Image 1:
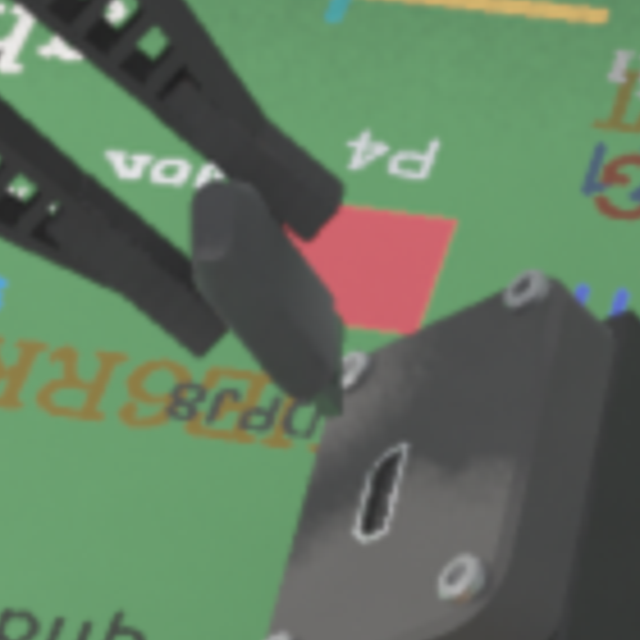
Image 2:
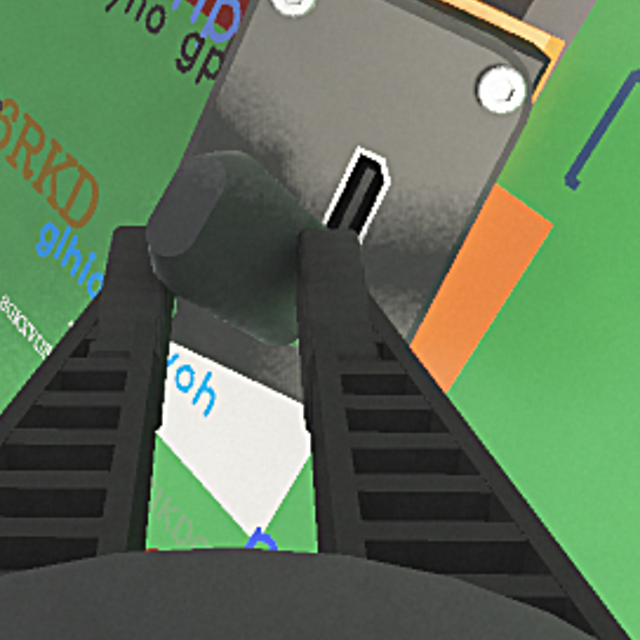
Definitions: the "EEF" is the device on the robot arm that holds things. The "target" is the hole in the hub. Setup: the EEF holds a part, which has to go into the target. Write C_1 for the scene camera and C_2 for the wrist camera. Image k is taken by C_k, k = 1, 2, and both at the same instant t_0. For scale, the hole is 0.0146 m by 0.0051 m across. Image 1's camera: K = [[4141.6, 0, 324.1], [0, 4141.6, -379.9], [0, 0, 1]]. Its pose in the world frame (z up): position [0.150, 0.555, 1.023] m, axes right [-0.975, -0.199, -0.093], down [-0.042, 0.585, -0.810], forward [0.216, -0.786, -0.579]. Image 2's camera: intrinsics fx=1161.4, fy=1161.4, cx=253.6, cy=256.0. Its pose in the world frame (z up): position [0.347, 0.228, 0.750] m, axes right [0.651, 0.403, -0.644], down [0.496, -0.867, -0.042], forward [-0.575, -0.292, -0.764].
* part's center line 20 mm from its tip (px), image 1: (278, 306)
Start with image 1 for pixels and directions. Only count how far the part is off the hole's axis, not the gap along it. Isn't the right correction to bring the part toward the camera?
Yes
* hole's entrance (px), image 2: (354, 205)
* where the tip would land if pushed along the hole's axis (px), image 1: (392, 432)
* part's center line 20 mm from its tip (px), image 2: (268, 266)
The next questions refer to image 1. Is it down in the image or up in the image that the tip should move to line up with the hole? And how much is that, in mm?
7 mm down
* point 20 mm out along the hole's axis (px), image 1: (281, 401)
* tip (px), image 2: (317, 302)
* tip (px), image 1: (328, 370)
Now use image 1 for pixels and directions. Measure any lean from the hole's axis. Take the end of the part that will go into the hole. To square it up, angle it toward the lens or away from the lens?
Toward the lens
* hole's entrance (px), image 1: (380, 494)
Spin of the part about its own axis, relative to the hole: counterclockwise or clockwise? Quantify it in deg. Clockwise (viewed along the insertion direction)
0.1 deg counterclockwise
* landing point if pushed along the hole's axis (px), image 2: (325, 275)
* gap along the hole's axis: 13 mm
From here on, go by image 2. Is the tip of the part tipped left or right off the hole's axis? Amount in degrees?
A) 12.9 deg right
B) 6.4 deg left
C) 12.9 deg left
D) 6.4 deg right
A
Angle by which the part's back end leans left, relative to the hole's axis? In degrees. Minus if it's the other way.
12.9
